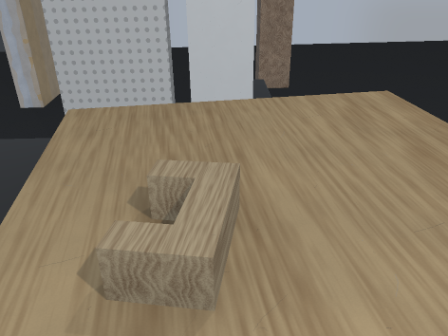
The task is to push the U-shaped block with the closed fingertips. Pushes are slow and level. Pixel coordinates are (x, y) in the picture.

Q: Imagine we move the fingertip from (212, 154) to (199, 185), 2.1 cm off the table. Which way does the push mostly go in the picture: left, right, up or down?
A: down

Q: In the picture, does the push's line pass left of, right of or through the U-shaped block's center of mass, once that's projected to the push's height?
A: Through it

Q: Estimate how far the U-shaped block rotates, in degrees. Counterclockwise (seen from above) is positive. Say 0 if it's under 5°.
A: 0
